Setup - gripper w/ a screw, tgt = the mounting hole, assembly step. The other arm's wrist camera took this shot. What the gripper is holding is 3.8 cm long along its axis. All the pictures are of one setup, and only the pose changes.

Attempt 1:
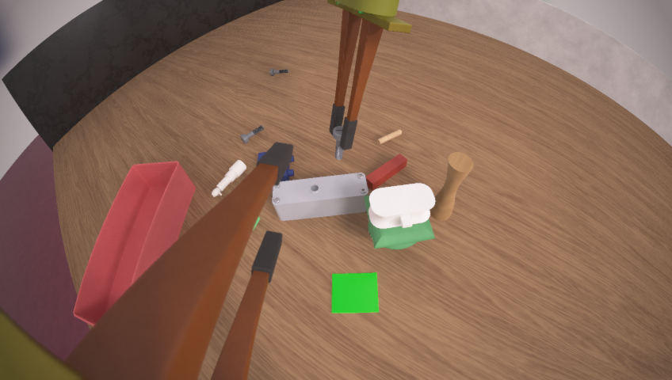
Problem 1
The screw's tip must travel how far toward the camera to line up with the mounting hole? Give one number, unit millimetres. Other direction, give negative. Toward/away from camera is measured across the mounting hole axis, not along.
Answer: 15.8
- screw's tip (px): (338, 157)
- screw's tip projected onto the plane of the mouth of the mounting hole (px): (340, 173)

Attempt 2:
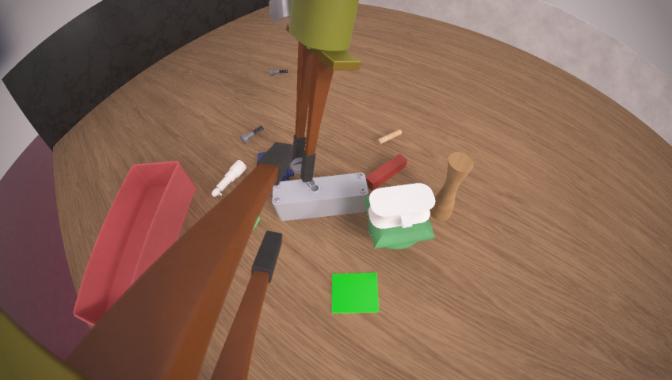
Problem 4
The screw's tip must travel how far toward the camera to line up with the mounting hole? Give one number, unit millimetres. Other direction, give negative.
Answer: -3.5
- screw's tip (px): (311, 184)
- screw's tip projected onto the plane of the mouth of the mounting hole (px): (313, 191)

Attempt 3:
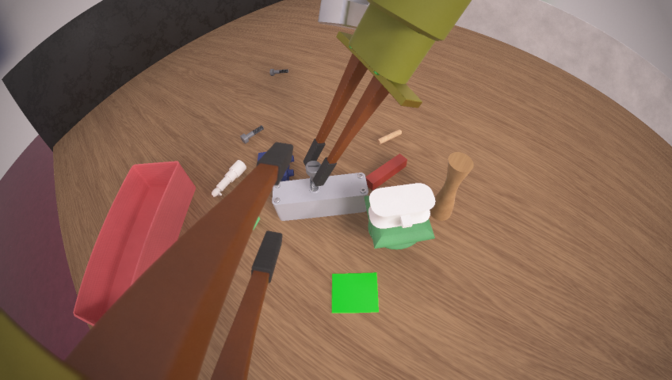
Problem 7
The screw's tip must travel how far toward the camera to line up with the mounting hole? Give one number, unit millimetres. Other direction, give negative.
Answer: -3.1
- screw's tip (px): (314, 188)
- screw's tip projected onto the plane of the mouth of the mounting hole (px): (314, 190)

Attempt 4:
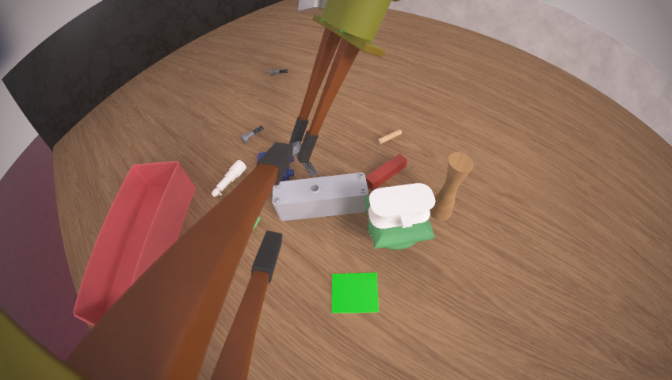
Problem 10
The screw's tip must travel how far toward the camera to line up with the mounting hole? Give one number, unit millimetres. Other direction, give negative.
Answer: 0.9
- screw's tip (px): (314, 174)
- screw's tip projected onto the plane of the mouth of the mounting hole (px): (316, 186)

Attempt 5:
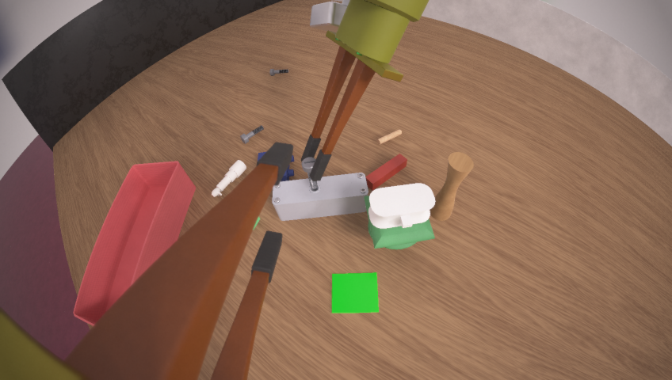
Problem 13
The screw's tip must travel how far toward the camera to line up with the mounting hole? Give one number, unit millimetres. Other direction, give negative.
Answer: 0.0
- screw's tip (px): (314, 186)
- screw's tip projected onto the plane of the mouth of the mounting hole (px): (314, 188)

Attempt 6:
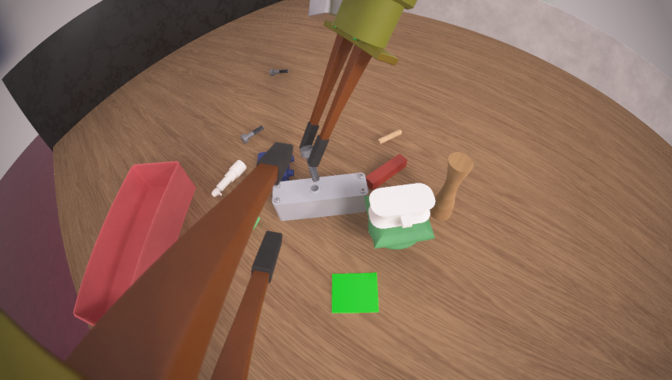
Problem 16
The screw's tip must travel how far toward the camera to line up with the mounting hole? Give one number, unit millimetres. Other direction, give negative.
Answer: 0.6
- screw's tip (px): (316, 180)
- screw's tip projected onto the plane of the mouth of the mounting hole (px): (317, 187)

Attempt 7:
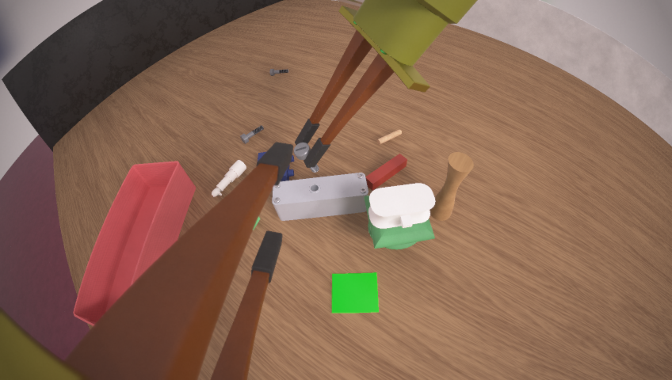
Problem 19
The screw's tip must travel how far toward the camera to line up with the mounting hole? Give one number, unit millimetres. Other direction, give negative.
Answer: 1.3
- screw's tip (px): (315, 169)
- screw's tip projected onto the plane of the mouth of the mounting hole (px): (318, 186)

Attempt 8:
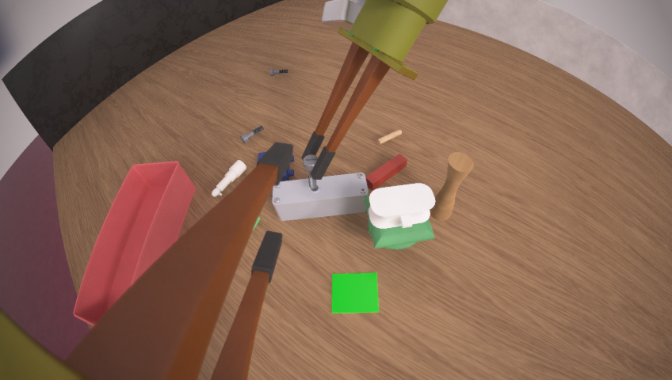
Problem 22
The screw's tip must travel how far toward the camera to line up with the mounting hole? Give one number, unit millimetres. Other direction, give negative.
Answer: -5.3
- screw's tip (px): (312, 185)
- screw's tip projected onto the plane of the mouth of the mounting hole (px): (314, 192)
